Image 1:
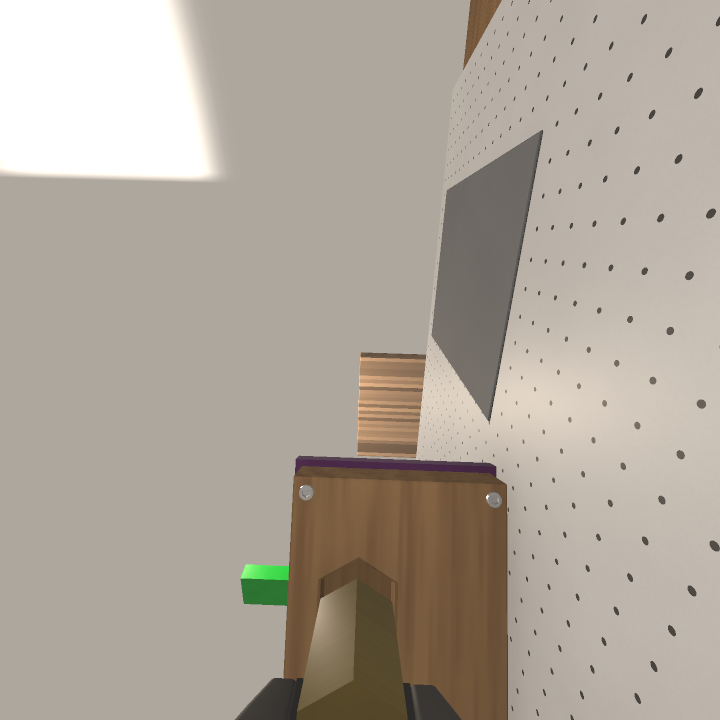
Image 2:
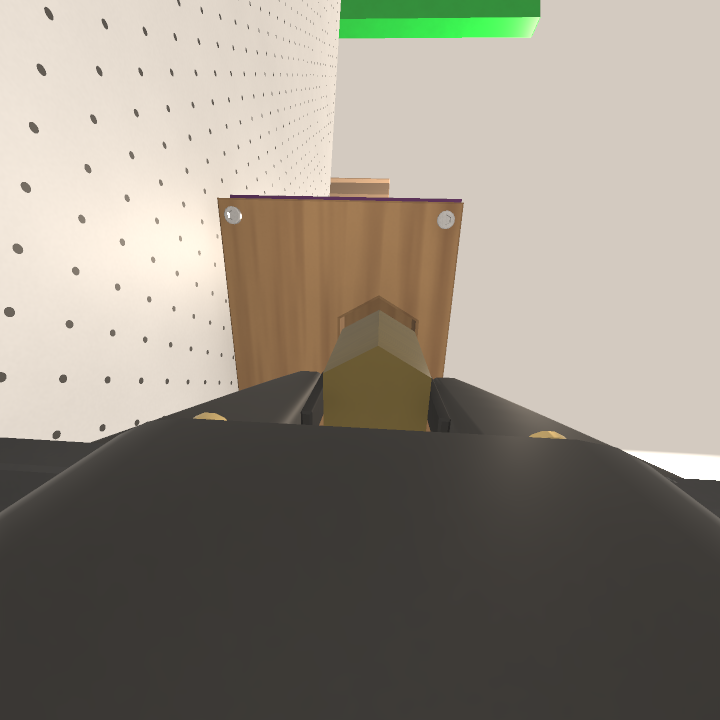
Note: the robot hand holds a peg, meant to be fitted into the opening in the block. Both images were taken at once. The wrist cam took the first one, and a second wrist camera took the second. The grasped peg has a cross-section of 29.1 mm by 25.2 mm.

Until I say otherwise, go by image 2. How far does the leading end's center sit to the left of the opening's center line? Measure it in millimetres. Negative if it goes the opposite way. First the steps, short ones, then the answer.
Leading end at (377, 350), opening at (376, 341)
Gap along the axis ≈ 9.4 mm
Pushed straight in, it lands at (377, 342)
Its miss has a component of 1.0 px to the right
Scale that way ≈ 2.62 px/mm
Offset = 1.0 / 2.62 = 0.4 mm
Final answer: -0.4
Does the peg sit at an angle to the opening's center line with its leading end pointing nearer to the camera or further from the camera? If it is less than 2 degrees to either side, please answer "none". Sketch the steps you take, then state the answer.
Leading end at (377, 350)
30 mm back along its center line: (376, 384)
If it were straight, that would be at (375, 384)
The difference has a component of 0.0 px nearer to the camera
At about 3.39 px/mm, that's 0.0 / 3.39 = 0.0 mm
Its tail end leans asin(0.0 / 30) = 0° that way
Final answer: none
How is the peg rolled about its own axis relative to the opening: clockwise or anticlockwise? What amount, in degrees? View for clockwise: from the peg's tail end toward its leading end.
0 degrees
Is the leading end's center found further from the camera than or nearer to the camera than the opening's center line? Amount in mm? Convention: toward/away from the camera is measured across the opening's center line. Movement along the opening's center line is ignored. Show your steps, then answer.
Image 2: leading end at (377, 350), opening at (376, 341)
Image 1: leading end at (355, 622), opening at (357, 605)
Let g be the gap along the axis, d the offset away from image 2's camera, and s the offset to the right in image 2
s ≈ 0.4 mm
In image 2 it looks 3.1 mm out along the axis: 0.29 g + 0.96 d - 0.01 s = 3.1
In image 1 it looks 4.6 mm out along the axis: 0.52 g - 0.85 d - 0.01 s = 4.6
Solving: g = 9.5 mm, d = 0.4 mm
Final answer: 0.4 mm further
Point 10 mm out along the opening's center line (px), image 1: (356, 624)
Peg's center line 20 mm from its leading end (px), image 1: (353, 670)
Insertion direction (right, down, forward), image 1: [0.01, 0.09, 1.00]
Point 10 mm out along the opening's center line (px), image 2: (376, 349)
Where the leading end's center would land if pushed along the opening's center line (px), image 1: (356, 604)
